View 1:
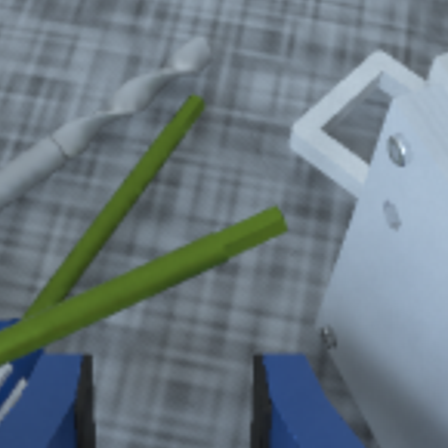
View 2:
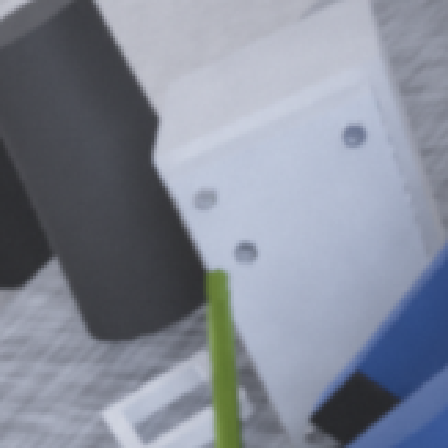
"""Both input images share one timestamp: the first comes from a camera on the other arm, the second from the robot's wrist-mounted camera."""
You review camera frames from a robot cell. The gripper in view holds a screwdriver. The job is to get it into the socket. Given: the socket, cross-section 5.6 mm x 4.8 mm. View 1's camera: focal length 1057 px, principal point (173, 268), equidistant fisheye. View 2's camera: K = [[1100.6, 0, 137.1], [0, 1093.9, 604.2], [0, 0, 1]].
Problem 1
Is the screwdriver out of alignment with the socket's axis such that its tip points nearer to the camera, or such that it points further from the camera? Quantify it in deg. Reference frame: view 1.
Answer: 10° nearer

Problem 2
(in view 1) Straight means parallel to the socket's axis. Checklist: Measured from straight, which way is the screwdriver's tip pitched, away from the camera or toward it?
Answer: The tip is pitched 10° toward the camera.

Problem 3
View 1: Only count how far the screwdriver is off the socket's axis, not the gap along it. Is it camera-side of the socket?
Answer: Yes.

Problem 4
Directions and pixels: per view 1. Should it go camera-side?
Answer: No.

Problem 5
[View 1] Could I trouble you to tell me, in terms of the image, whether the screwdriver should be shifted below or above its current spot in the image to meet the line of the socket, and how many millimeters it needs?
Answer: Below, 5 mm

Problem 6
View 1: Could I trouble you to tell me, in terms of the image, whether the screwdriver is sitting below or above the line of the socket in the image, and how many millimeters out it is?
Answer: Above, 5 mm

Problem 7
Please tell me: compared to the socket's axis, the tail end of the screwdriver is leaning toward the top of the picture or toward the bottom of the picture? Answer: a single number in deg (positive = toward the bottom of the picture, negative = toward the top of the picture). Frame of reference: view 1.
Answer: 5

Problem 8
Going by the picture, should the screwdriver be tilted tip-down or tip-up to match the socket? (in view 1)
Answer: tip-down
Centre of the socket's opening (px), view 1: (391, 215)
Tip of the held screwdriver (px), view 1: (281, 218)
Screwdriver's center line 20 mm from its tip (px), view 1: (159, 275)
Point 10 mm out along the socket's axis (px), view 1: (336, 236)
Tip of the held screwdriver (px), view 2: (217, 277)
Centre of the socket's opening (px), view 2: (245, 253)
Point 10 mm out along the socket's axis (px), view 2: (244, 276)
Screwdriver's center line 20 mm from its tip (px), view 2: (222, 346)
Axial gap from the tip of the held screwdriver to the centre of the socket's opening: 1.9 cm
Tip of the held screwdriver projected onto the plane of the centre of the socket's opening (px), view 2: (220, 233)
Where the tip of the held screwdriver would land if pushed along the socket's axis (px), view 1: (390, 179)
